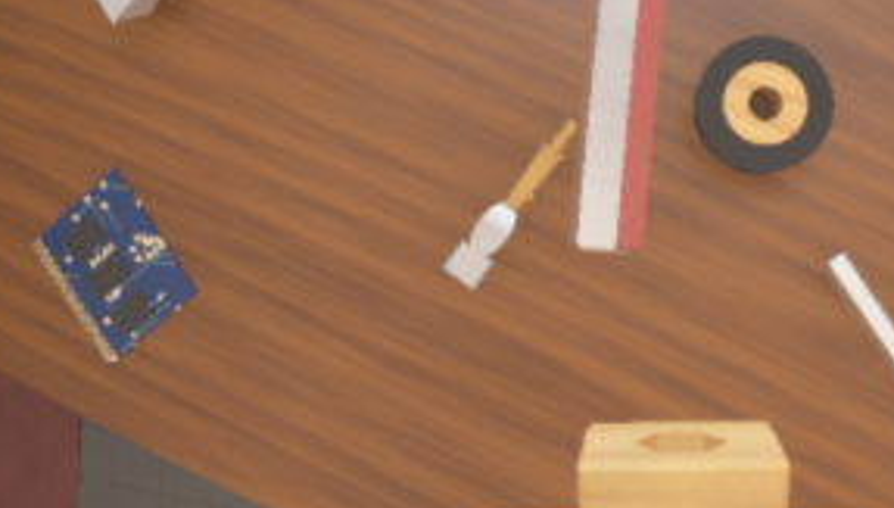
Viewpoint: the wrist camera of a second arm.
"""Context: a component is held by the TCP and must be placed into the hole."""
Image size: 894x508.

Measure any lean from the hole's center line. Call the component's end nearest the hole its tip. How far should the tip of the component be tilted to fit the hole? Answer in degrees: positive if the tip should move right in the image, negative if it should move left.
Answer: +5°
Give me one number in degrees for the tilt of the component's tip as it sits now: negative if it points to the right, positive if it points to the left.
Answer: +5°
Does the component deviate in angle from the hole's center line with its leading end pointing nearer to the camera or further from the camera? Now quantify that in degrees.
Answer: 8 degrees nearer
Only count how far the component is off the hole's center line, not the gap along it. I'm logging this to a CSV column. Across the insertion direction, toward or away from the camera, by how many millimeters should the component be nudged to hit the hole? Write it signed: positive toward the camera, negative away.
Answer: 25.8
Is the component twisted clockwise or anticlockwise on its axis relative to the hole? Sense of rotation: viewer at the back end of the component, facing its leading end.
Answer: clockwise
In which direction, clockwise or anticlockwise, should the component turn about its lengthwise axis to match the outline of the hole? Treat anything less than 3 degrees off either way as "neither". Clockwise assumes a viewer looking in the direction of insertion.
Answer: anticlockwise
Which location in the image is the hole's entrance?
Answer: (681, 442)
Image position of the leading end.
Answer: (604, 250)
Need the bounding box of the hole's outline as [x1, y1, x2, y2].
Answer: [635, 432, 727, 452]
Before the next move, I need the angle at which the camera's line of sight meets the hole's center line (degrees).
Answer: 76
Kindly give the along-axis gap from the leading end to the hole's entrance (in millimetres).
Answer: 17.2
